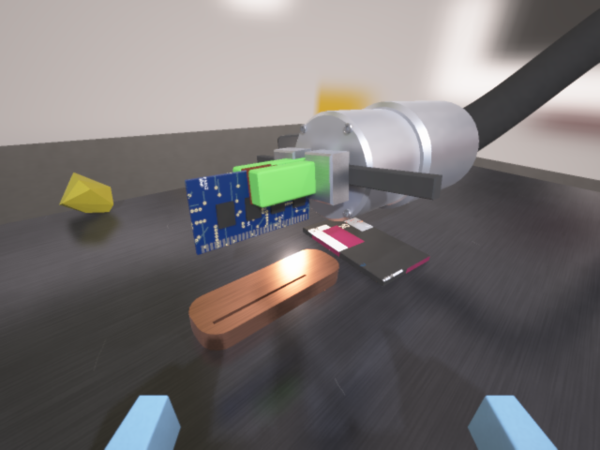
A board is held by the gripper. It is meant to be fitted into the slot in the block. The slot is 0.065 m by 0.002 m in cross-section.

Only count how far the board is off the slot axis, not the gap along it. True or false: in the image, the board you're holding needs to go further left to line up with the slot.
False

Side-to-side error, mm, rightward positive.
-2.4 mm

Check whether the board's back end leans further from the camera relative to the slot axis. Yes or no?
Yes

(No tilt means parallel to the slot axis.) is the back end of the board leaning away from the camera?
yes

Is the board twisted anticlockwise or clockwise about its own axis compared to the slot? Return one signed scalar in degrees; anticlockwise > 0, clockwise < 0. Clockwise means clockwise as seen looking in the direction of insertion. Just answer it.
-2

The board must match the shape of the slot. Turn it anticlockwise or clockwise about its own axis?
Anticlockwise

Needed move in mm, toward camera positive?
-1.9 mm

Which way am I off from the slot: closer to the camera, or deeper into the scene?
Closer to the camera.

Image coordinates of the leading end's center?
[259, 234]

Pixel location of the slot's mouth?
[265, 296]

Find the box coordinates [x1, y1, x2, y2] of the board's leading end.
[198, 218, 307, 254]

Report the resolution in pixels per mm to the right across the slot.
1.7

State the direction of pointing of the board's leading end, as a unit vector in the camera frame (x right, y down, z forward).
[-0.02, 0.90, 0.43]

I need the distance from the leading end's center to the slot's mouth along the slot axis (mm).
42.6

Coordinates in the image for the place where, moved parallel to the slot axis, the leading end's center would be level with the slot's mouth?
[261, 298]

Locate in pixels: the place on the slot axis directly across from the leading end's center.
[264, 232]

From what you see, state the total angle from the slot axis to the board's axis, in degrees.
2
